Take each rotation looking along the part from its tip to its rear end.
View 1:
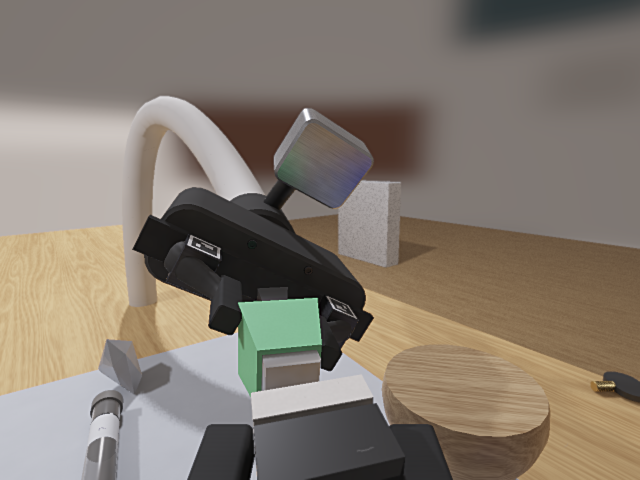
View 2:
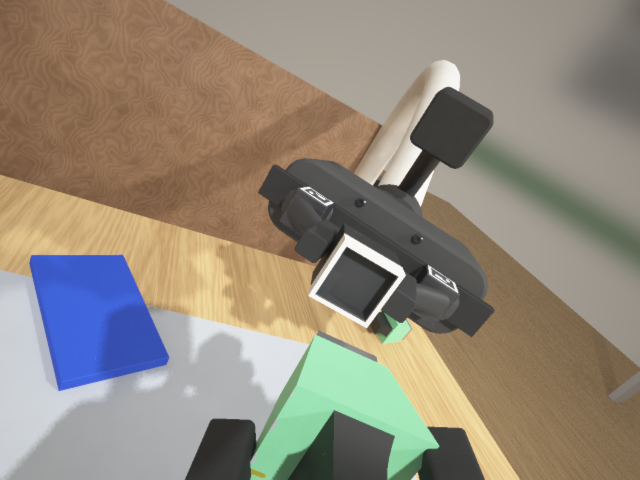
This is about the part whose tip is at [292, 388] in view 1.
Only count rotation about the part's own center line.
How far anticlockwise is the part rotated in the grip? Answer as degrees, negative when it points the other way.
27
